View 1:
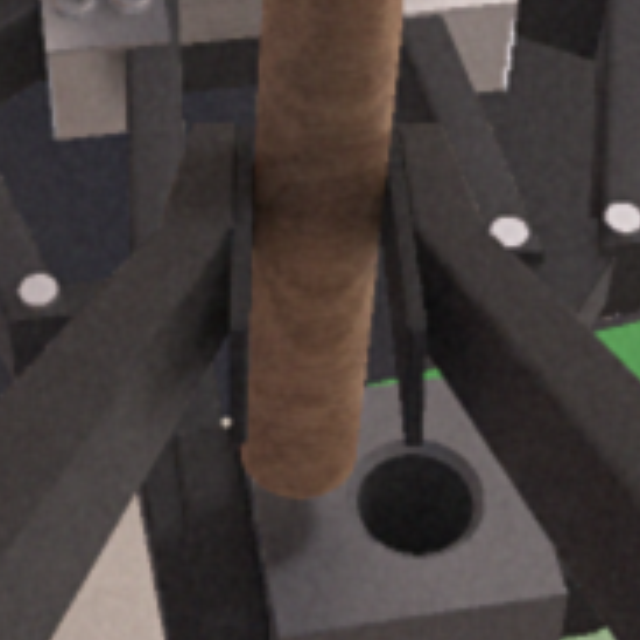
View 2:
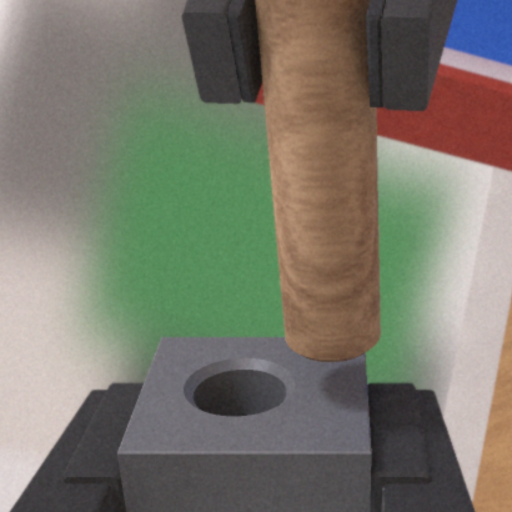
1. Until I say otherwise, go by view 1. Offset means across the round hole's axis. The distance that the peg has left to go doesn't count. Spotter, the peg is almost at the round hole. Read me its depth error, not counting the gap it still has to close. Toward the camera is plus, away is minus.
+1.3 mm

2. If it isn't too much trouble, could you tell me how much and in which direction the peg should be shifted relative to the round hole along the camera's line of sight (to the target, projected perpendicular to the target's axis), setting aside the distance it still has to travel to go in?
1.3 mm away from the camera

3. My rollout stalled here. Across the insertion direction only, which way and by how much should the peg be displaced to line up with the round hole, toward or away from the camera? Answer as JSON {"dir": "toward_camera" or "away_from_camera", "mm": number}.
{"dir": "away_from_camera", "mm": 1.3}

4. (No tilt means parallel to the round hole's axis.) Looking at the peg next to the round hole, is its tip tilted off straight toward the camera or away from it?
Its tip is tilted off toward the camera.

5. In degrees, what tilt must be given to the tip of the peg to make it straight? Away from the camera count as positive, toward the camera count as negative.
+3°

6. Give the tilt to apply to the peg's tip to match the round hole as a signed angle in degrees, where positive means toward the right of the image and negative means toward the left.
+2°

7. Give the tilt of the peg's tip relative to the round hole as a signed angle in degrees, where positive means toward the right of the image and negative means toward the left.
-2°

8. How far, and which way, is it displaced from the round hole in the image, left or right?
13.1 mm left

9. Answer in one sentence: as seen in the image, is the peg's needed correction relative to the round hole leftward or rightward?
Its needed correction is rightward.
